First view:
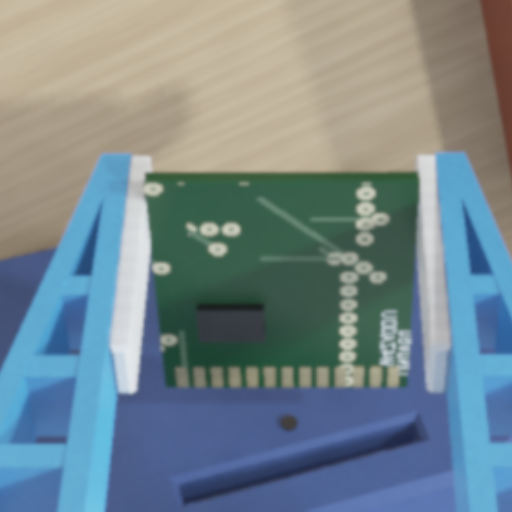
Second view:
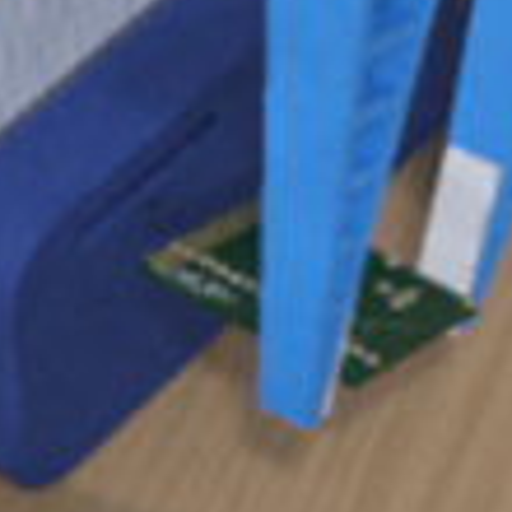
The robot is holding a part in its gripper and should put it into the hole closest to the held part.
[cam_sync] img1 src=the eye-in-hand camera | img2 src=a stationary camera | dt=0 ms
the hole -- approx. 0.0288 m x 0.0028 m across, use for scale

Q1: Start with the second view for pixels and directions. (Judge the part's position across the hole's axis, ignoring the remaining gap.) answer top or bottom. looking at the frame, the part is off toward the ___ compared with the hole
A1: bottom
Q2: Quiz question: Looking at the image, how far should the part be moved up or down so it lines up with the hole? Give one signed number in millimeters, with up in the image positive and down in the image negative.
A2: +3.2 mm
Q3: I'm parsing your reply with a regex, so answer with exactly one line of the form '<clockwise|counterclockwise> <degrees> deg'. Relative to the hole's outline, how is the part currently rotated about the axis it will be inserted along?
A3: clockwise 17 deg
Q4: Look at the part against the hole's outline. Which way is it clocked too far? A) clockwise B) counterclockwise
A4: A
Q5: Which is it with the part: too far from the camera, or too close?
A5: Too far from the camera, 4.2 mm.
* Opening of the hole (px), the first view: (301, 458)
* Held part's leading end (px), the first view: (286, 382)
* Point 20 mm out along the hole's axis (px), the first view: (300, 352)
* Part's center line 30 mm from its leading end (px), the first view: (282, 205)
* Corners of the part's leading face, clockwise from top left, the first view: (166, 377), (406, 376), (407, 388), (165, 388)
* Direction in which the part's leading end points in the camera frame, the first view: [0.01, 0.76, 0.65]
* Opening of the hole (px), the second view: (152, 175)
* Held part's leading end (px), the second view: (201, 230)
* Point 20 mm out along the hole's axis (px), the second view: (277, 241)
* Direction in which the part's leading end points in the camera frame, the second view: [-0.79, -0.46, 0.41]
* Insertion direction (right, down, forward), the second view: [-0.79, -0.46, 0.41]
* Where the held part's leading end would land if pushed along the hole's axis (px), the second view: (154, 204)
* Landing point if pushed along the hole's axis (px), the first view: (287, 421)
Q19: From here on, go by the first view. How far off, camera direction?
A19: 5.0 mm too far from the camera.
